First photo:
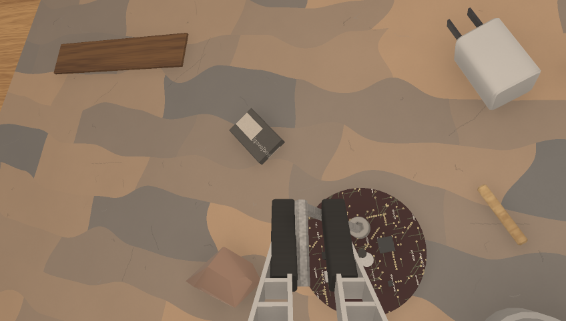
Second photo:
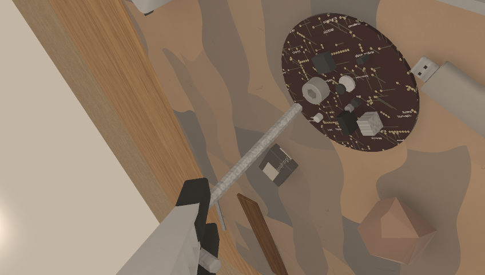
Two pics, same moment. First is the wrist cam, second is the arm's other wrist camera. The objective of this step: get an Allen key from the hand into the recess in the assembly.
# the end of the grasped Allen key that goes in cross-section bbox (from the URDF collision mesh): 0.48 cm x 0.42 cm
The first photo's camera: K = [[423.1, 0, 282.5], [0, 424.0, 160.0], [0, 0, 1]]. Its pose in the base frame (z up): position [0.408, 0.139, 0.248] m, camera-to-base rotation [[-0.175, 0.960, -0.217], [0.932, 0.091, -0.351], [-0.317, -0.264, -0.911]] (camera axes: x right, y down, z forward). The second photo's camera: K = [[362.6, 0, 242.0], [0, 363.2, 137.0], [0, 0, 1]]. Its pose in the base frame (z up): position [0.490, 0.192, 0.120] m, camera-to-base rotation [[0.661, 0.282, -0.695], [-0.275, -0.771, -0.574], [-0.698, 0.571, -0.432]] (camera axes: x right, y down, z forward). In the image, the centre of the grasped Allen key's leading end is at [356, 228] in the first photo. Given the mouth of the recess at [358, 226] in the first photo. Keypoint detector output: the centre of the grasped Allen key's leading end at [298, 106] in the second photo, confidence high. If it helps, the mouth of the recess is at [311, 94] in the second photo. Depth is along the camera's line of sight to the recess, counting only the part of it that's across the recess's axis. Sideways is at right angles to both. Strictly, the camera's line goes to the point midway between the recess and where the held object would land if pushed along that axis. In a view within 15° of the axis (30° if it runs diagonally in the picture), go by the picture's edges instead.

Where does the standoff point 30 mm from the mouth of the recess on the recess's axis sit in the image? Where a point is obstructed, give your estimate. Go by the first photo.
[348, 219]
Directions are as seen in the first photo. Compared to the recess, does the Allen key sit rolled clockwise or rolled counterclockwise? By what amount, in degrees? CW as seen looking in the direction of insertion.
8 degrees clockwise
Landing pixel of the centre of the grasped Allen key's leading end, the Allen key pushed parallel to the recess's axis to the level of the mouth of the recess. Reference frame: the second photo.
[314, 93]
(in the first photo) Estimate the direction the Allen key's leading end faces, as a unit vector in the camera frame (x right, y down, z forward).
[0.41, 0.24, 0.88]
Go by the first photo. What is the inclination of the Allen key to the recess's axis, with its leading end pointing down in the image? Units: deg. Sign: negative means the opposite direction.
-1
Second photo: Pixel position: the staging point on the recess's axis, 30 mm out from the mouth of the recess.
[269, 129]
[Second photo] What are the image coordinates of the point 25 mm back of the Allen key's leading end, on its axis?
[265, 141]
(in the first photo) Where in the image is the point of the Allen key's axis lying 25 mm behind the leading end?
[343, 223]
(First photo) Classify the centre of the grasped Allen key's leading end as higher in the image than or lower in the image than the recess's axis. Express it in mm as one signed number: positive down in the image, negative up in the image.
2.4
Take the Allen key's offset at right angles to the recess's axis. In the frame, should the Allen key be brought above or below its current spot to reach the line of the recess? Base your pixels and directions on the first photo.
Above
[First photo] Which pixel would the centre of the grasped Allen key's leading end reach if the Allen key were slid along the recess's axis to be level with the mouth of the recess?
[360, 231]
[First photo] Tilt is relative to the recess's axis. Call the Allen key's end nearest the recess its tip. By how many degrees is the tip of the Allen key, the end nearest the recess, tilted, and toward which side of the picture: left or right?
6° to the right
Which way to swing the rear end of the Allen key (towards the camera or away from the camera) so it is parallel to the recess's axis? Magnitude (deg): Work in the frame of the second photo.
2 degrees towards
